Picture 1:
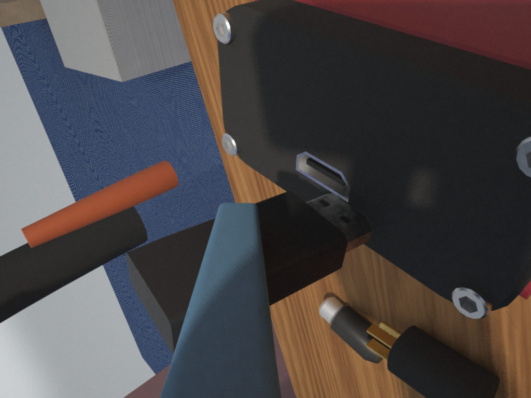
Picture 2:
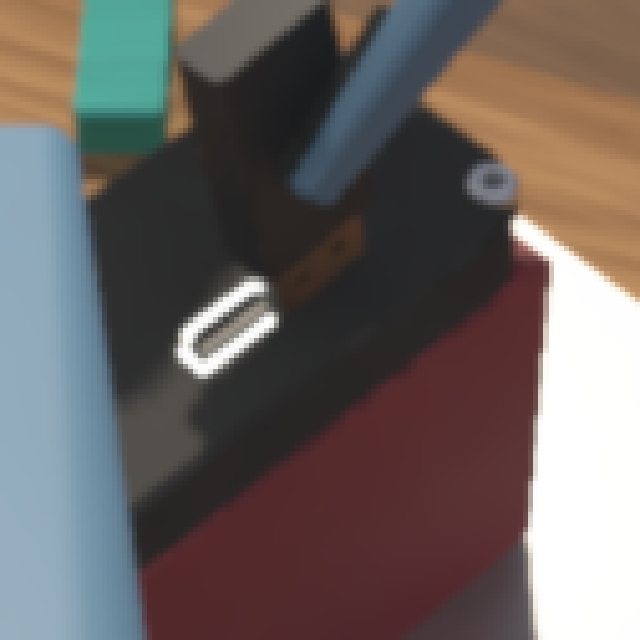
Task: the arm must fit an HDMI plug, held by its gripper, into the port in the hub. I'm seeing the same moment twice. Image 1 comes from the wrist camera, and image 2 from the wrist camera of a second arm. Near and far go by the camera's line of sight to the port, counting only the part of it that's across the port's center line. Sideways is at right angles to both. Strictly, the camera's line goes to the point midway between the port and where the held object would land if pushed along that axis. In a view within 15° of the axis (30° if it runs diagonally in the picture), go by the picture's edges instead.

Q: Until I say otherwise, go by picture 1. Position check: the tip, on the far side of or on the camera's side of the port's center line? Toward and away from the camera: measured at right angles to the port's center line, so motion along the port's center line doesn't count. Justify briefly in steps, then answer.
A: Picture 1: tip at (347, 213), port at (322, 173)
Picture 2: tip at (312, 275), port at (233, 323)
Let g be the gap along the axis, d the offset away from picture 1's camera, and s the offset downward in picture 1
s ≈ 10.1 mm
In picture 1 it looks -0.6 mm out along the axis: 0.78 g + 0.63 d - 0.04 s = -0.6
In picture 2 it looks 5.1 mm out along the axis: 0.64 g - 0.77 d + 0.03 s = 5.1
Solving: g = 2.9 mm, d = -3.9 mm
So: camera's side

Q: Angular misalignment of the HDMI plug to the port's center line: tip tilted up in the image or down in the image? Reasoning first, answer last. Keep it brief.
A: Tip at (347, 213)
30 mm back along its center line: (223, 267)
If it were straight, that would be at (234, 289)
The difference has a component of 23.5 px up in the image
At about 5.81 px/mm, that's 23.5 / 5.81 = 4.0 mm
Its tail end leans asin(4.0 / 30) = 8° that way, so its tip points down in the image
So: down
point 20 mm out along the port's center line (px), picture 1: (252, 212)
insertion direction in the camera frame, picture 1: [0.75, -0.42, 0.51]
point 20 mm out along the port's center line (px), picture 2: (226, 213)
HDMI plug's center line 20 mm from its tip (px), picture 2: (285, 166)
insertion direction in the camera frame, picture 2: [0.07, 0.63, 0.78]
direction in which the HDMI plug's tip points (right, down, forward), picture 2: [0.21, 0.61, 0.76]
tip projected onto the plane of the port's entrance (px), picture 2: (312, 291)
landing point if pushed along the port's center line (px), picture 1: (356, 207)

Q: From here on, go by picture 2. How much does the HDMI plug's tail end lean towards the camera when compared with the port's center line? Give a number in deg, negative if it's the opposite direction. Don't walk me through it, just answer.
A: 0

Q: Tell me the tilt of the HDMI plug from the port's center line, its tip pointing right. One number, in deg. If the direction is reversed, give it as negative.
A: 8

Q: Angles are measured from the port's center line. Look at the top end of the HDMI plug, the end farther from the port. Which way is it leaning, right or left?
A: Left
